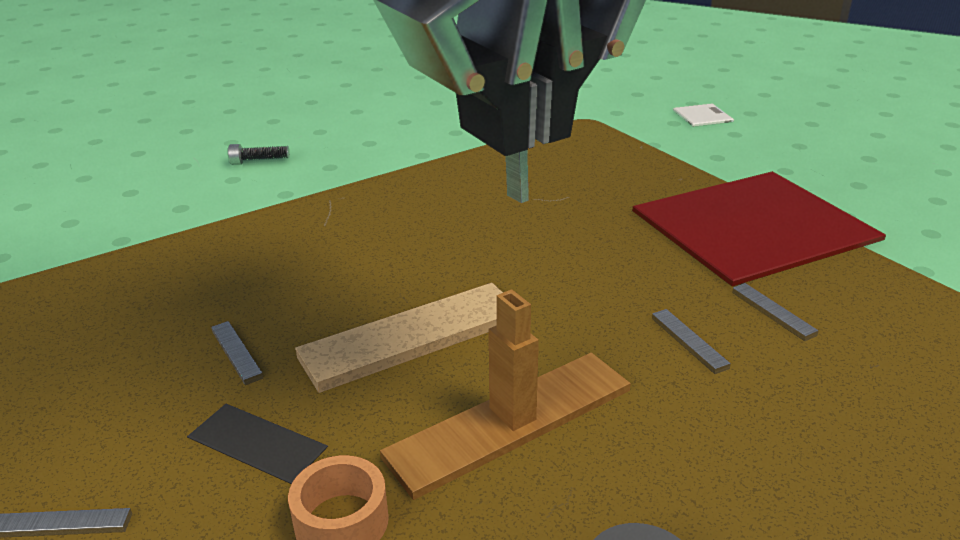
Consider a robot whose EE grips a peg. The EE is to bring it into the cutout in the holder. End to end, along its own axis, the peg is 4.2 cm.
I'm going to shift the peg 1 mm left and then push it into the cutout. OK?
Not yet. Tilt the peg's tail end 2 deg right and 3 deg toward the camera, pivoting on its tip. Then make that move, and slide it straight in.

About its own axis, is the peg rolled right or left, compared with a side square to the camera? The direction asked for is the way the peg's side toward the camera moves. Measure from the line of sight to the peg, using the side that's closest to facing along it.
Right
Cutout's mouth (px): [513, 299]
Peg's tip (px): [517, 197]
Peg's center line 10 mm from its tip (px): [516, 167]
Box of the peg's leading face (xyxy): [506, 192, 529, 203]
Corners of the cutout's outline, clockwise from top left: [502, 295], [510, 292], [524, 303], [516, 307]
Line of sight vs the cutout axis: 55 deg
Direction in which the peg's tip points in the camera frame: [0.06, 0.87, 0.48]
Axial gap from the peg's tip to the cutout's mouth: 38 mm
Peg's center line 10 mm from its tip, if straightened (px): [518, 168]
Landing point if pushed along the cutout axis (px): [516, 299]
